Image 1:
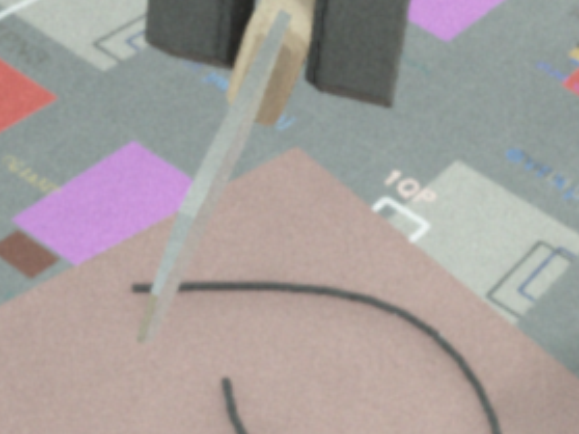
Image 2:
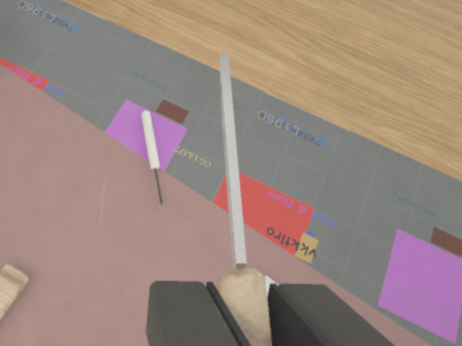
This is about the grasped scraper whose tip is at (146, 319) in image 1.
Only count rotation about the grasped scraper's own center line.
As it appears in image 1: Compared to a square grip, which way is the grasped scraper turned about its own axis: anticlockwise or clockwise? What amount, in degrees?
18.5° clockwise
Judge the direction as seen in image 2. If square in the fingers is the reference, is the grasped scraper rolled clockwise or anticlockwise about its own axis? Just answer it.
Anticlockwise
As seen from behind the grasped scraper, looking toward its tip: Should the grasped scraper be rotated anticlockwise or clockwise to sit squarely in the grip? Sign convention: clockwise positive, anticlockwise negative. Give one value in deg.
18.5
